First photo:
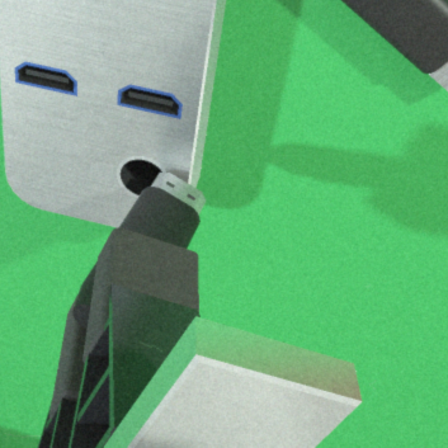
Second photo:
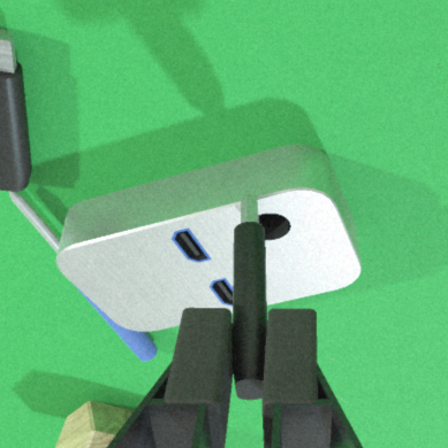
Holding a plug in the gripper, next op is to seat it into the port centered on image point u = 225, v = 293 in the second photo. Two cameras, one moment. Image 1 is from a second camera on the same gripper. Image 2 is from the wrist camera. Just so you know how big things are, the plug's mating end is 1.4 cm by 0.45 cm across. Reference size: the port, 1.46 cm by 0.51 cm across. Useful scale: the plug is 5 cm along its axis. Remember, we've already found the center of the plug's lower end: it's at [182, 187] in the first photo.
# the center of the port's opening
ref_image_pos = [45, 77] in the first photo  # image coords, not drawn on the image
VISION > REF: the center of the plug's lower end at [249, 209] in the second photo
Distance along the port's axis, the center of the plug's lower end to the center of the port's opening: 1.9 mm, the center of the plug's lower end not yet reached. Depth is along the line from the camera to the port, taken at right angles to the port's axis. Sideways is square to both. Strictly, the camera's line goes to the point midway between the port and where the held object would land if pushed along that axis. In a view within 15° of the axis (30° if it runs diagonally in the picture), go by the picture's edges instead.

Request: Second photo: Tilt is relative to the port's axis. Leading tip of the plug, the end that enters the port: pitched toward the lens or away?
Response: Toward the lens

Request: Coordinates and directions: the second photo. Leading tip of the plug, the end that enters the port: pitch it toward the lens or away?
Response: Away

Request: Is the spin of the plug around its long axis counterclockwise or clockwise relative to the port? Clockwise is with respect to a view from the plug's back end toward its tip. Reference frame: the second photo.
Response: Clockwise

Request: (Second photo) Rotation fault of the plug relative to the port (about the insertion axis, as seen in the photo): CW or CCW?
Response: CW

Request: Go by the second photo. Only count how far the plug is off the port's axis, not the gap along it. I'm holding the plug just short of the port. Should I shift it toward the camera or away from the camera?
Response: I should shift it away from the camera.
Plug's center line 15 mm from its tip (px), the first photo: [162, 221]
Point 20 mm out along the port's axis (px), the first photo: [11, 121]
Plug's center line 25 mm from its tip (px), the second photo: [250, 291]
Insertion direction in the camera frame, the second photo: [-0.08, -0.75, 0.66]
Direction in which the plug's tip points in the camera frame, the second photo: [-0.06, -0.82, 0.57]
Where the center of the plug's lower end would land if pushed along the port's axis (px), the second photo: [249, 204]
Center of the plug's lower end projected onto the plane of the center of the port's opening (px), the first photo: [184, 182]

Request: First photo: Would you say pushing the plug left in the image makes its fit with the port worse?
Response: No

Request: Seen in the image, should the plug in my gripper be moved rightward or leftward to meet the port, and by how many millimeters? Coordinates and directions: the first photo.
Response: Leftward, 43.5 mm
